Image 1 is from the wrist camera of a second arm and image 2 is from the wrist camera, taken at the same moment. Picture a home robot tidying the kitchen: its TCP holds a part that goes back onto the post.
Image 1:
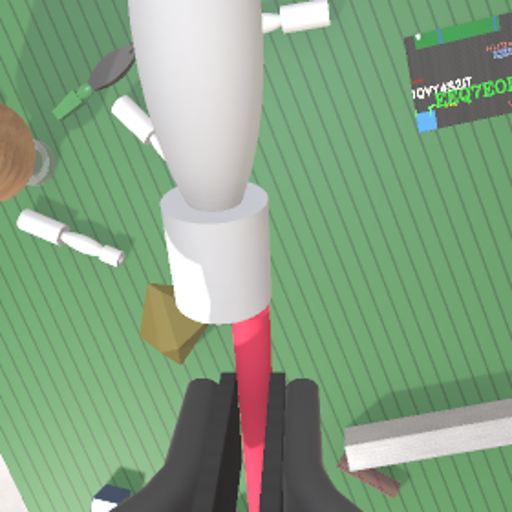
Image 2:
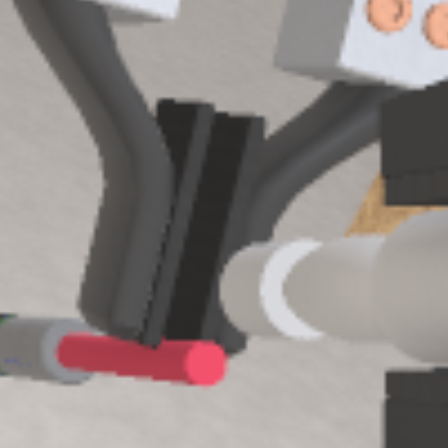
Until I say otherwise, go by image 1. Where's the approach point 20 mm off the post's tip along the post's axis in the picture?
(240,162)

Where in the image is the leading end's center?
(224,297)

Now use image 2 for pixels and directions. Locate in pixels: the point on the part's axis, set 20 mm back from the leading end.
(340,289)

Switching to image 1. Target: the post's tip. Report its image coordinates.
(250,308)

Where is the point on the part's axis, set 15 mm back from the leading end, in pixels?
(211,167)

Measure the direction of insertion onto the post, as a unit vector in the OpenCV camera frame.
[0.00, 0.80, 0.60]

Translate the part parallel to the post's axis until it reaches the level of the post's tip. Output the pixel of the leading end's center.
(229,352)

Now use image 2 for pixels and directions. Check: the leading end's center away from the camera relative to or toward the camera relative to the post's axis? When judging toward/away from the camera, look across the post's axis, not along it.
away

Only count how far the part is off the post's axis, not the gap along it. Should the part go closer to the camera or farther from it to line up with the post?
Closer

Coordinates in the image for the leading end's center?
(262,290)

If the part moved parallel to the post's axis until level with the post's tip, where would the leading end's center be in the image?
(234,290)

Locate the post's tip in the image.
(206,364)

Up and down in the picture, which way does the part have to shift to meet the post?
Down

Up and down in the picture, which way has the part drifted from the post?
Up

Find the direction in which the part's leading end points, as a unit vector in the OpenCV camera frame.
[-0.36, -0.02, 0.93]

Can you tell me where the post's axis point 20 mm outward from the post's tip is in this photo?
(276,370)

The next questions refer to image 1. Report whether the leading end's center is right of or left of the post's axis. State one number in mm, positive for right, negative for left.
-3.0
